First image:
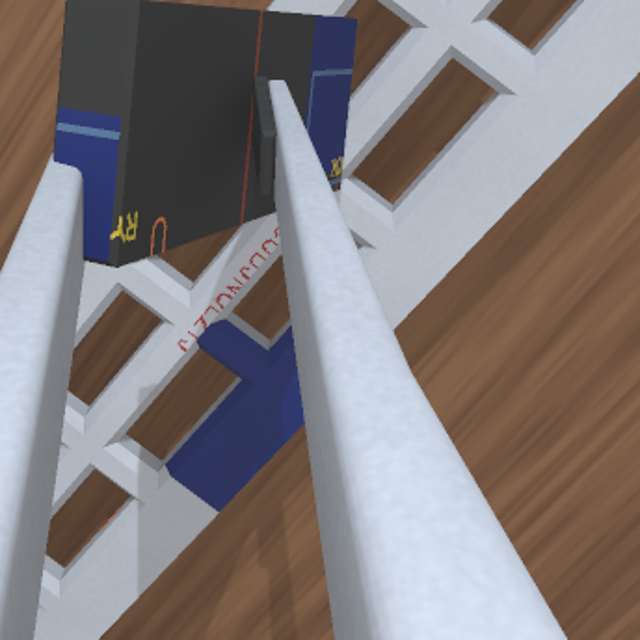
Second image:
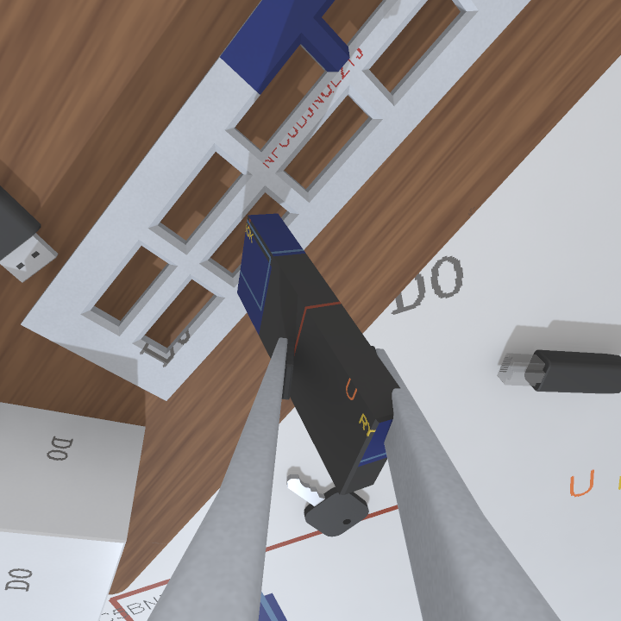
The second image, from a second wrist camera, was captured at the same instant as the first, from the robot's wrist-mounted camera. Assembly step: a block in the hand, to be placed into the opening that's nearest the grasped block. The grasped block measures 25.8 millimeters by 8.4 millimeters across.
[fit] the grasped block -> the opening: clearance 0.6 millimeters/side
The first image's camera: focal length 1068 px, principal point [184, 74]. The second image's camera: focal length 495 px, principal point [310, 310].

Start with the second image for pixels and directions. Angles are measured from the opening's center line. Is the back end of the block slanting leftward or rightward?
It slants rightward.
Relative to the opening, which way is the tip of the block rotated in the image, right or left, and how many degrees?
Left, 13.1 degrees
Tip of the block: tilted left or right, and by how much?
Left by 13.1°
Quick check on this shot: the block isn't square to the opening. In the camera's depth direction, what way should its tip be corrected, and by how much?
Away from the camera, 17.4°
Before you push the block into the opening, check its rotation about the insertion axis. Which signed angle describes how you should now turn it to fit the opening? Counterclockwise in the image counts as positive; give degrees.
-34.9°
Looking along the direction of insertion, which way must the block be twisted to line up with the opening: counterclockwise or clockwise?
clockwise
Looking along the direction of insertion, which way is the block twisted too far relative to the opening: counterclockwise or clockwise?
counterclockwise
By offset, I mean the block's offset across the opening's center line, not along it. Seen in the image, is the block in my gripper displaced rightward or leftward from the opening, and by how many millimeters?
Rightward, 1 mm
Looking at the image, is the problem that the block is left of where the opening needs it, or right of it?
It's right of it.
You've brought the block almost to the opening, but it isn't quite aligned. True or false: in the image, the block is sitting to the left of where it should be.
False
